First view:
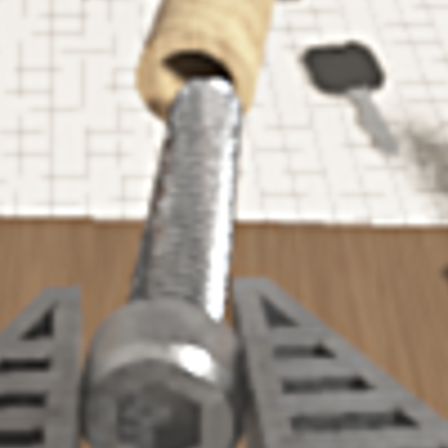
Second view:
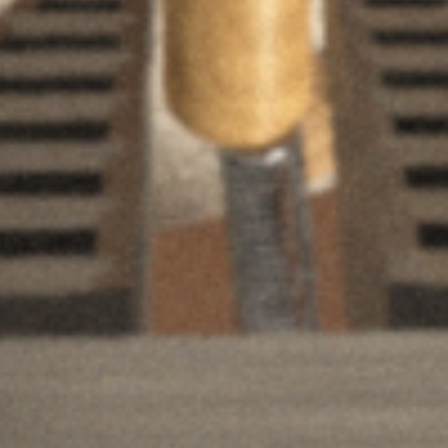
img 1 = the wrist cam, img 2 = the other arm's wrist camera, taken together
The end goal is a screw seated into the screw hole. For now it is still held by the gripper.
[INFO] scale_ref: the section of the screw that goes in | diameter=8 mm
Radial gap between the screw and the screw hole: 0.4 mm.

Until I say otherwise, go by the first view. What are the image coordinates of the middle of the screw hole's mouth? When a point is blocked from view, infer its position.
(194, 83)
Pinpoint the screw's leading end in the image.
(206, 112)
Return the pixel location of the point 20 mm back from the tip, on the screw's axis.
(189, 224)
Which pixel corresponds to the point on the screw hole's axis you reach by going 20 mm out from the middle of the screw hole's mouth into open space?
(158, 209)
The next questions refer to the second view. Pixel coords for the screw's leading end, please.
(258, 124)
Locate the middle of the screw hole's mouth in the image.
(236, 84)
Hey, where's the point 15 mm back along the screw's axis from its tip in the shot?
(272, 264)
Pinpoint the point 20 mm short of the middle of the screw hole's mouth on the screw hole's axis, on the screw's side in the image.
(235, 250)
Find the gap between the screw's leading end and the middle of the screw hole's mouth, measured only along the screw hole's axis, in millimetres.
4.7 mm
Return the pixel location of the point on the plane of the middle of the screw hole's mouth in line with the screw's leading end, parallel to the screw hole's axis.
(259, 84)
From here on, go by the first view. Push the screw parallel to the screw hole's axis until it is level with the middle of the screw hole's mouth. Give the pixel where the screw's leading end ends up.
(213, 85)
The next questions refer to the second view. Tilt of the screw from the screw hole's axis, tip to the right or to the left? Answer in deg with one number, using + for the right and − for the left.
-5
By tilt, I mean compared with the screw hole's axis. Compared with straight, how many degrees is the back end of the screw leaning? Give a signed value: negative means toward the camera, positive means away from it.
-7°
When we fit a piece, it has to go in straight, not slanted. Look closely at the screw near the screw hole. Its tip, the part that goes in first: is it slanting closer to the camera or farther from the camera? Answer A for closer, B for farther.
B
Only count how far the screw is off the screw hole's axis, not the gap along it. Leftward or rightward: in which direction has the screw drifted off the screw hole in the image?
Rightward
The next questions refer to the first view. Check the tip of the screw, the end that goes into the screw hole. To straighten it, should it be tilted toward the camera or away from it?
Toward the camera
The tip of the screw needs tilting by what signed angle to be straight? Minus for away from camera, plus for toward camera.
+8°
